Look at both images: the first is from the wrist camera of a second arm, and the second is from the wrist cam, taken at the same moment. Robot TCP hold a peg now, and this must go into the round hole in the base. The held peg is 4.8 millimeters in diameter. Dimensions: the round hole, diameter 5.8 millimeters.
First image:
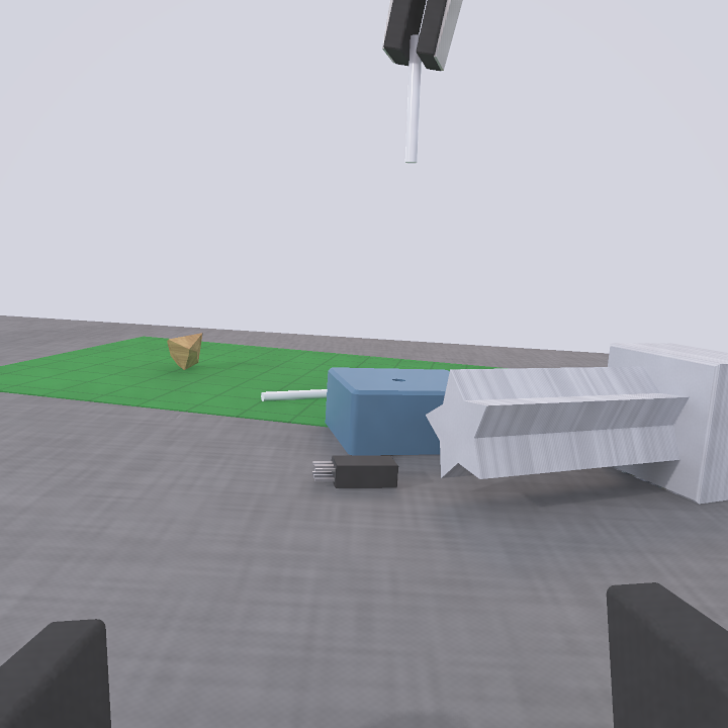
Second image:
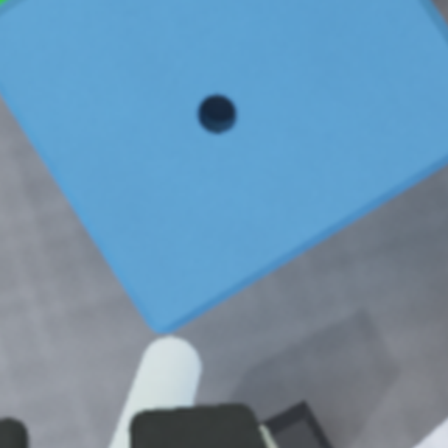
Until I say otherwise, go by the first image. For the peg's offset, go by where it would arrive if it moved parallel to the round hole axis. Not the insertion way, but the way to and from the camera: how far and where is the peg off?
6 mm too close to the camera
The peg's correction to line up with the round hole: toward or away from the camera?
Away
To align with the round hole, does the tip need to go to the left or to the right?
right
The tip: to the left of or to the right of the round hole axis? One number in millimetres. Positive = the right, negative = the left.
-1
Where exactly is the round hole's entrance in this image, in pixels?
(398, 380)
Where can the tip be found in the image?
(411, 162)
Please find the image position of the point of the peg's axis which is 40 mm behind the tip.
(415, 56)
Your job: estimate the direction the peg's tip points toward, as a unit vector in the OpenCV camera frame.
[-0.03, 0.99, 0.15]
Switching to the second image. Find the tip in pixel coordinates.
(171, 366)
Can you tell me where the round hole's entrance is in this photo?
(217, 114)
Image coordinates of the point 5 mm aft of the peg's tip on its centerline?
(164, 387)
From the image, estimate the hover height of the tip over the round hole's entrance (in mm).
90 mm
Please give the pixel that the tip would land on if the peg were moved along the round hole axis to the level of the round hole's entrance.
(218, 155)
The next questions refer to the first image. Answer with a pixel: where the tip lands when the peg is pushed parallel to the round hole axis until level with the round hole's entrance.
(395, 382)
